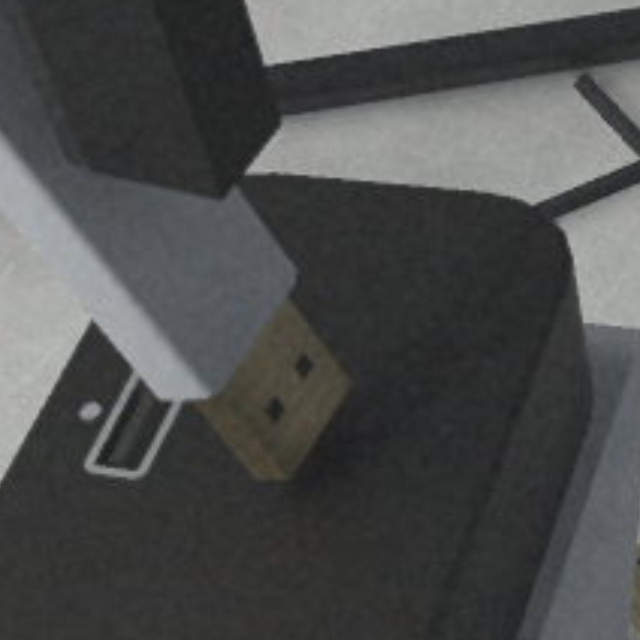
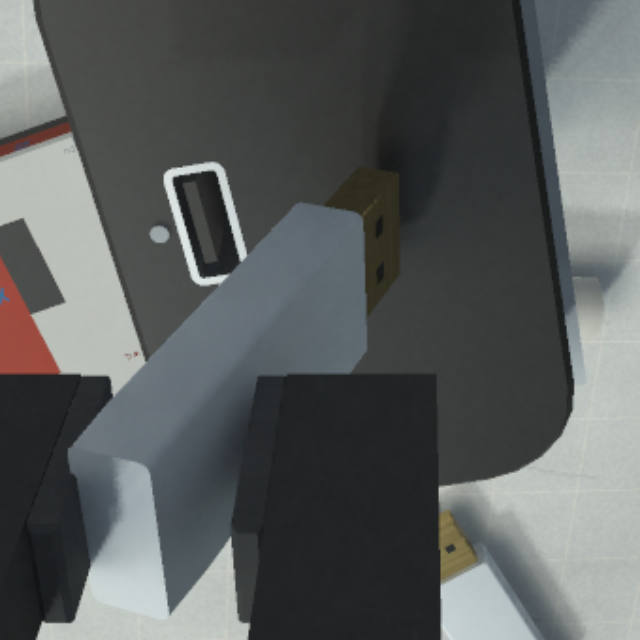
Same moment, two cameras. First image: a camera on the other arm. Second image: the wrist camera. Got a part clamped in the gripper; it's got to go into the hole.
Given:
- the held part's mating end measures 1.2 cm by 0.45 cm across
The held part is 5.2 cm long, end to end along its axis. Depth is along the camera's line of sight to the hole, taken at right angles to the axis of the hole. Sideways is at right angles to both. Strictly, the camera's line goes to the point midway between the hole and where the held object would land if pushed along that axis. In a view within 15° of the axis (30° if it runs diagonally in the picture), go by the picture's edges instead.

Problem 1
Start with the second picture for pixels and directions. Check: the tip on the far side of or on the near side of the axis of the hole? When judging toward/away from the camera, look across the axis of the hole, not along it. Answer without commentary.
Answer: near side
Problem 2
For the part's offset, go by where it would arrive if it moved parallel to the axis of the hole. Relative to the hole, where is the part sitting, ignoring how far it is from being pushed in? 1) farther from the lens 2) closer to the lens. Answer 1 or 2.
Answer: 2
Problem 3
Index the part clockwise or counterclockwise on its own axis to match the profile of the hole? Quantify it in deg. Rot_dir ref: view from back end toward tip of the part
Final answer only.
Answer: counterclockwise, 10 deg
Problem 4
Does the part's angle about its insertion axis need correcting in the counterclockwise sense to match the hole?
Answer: Yes.
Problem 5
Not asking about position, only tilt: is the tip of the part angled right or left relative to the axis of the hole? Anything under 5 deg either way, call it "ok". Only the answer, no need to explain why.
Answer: right
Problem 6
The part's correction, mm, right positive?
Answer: -17.6 mm
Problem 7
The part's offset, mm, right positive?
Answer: 17.6 mm
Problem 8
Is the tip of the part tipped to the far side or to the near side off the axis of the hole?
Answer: near side
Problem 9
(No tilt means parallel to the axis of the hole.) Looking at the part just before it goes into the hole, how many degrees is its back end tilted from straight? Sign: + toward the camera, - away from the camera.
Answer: -6°
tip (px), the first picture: [305, 432]
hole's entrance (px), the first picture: [140, 420]
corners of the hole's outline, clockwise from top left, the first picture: [142, 370], [186, 376], [138, 472], [92, 465]
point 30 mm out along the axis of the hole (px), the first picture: [38, 179]
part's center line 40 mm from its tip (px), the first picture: [34, 84]
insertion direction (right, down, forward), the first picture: [0.14, 0.62, 0.77]
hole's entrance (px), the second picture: [207, 225]
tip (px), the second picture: [380, 220]
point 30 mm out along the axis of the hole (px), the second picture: [170, 381]
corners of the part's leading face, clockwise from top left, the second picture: [358, 164], [399, 171], [401, 274], [361, 267]
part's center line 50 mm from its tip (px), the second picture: [131, 521]
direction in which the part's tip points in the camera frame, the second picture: [0.35, -0.50, 0.79]
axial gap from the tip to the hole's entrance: 3.0 mm
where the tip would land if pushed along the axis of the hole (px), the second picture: [380, 207]
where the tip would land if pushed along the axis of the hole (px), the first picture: [312, 453]
